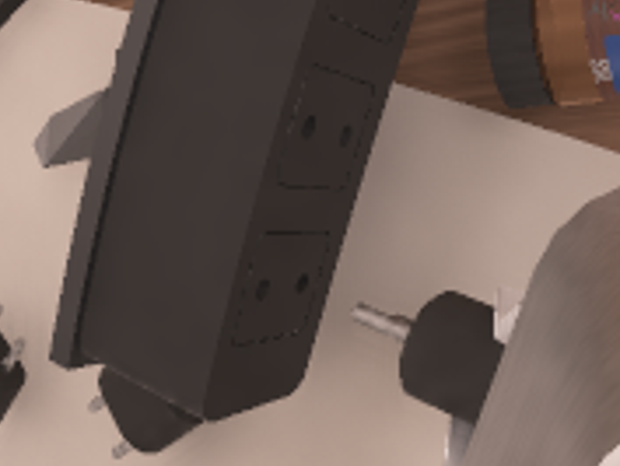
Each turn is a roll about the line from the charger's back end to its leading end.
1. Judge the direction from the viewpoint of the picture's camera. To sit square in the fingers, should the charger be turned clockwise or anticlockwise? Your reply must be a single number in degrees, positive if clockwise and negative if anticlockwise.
-17.9
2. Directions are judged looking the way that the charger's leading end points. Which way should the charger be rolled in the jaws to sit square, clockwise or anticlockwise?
Anticlockwise
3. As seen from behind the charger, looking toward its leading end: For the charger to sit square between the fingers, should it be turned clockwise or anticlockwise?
Anticlockwise
